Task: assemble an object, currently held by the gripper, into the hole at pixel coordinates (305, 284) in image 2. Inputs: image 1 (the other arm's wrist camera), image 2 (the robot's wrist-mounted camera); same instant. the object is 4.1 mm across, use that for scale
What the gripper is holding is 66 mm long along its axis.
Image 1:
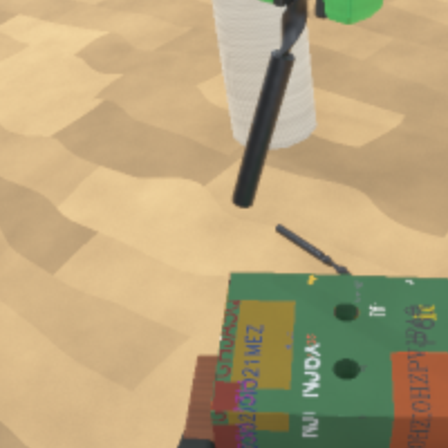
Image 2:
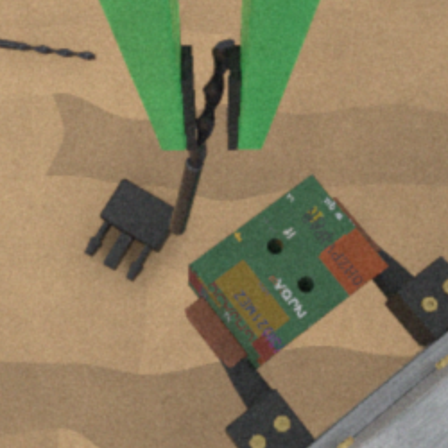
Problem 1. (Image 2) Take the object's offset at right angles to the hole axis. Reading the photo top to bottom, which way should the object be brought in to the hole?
Toward the bottom
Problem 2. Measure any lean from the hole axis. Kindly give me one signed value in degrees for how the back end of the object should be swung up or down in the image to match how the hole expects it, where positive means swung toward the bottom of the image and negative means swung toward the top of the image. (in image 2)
+14°
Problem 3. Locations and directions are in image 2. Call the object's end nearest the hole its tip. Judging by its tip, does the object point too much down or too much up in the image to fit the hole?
down
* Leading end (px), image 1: (241,203)
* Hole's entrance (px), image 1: (346,369)
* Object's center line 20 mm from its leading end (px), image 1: (268,105)
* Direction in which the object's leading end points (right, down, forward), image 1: [-0.30, 0.73, 0.61]
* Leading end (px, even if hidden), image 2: (177,229)
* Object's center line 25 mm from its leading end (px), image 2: (191,174)
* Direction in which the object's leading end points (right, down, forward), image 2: [-0.19, 0.46, 0.87]
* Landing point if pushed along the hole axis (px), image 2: (177,238)
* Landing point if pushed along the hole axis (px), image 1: (244,245)
